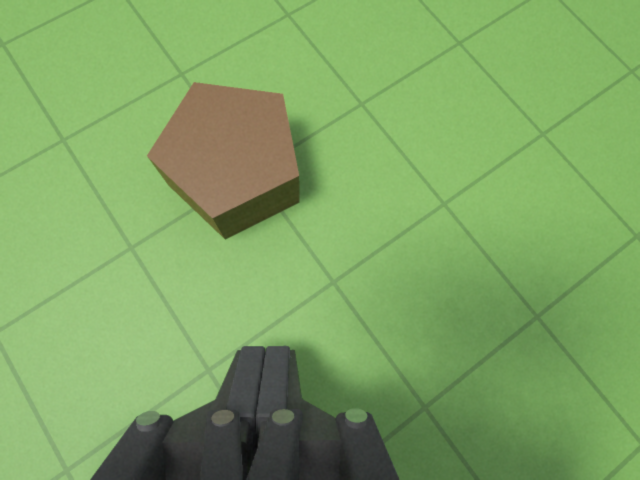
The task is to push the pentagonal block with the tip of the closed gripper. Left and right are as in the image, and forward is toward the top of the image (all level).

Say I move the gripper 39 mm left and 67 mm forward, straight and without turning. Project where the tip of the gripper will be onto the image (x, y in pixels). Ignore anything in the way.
[148, 149]

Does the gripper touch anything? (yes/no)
yes

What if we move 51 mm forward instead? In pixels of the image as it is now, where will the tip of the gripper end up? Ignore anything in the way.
[271, 197]

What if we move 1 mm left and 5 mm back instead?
[261, 387]

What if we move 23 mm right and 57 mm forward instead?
[345, 180]

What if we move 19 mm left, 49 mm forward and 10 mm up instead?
[202, 189]
